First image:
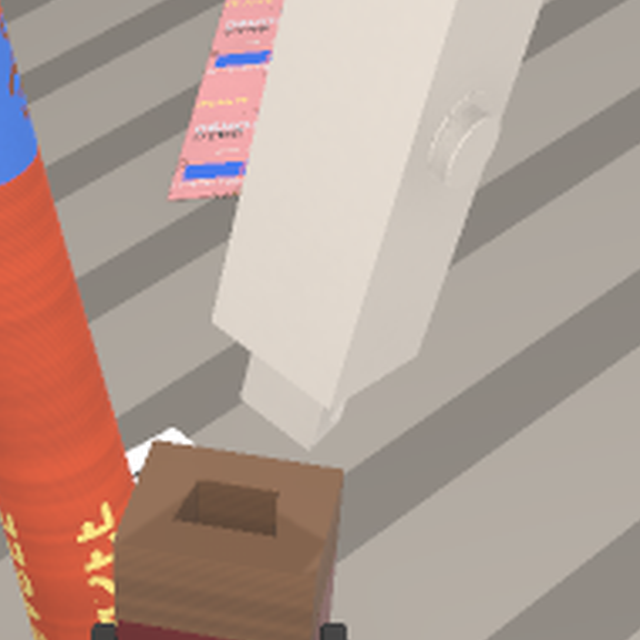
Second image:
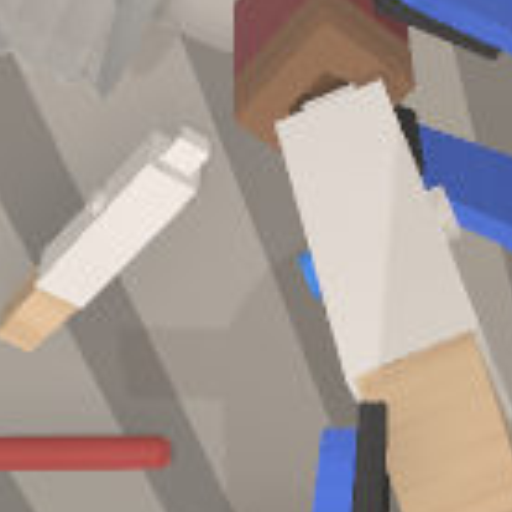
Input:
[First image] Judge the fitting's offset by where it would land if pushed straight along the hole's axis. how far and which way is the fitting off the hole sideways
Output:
4.1 mm right
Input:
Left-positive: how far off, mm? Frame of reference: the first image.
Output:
-4.1 mm
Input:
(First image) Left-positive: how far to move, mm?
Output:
4.1 mm
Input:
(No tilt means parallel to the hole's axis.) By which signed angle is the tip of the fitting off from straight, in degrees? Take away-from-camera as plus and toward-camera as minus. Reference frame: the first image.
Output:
+2.2°
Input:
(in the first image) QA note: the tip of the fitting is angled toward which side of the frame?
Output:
Left
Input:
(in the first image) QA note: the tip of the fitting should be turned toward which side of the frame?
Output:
Right
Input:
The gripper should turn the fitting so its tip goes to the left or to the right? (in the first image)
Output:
So the tip goes to the right.
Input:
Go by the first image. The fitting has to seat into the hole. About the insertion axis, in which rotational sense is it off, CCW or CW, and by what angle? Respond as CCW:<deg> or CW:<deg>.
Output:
CW:30.2
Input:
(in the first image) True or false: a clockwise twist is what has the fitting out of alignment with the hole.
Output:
True
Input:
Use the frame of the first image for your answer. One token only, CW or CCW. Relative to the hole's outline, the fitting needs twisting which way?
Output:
CCW
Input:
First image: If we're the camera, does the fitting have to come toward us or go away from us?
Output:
toward us
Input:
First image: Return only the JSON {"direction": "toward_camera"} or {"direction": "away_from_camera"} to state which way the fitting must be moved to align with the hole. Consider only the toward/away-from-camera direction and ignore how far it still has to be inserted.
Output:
{"direction": "toward_camera"}
